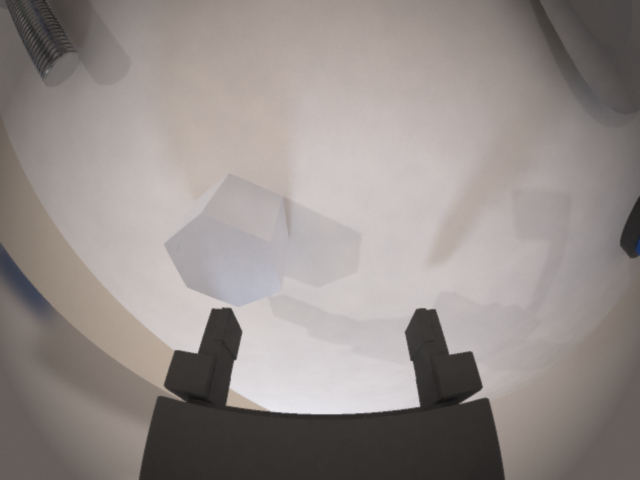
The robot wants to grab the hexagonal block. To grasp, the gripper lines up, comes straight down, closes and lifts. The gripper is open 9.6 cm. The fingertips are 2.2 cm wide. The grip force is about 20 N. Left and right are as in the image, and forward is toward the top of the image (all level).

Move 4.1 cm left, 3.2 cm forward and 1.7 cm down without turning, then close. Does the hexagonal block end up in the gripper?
Yes.

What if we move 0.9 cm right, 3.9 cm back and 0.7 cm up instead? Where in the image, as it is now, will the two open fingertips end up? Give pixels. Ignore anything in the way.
(263, 360) and (407, 358)

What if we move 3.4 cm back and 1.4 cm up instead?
(247, 366) and (398, 367)

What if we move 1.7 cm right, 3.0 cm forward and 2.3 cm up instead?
(245, 330) and (471, 323)

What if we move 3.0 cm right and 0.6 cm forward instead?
(288, 317) and (458, 311)

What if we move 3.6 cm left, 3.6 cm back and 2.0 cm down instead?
(210, 319) and (340, 325)

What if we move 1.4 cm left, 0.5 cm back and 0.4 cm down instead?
(219, 316) and (383, 320)
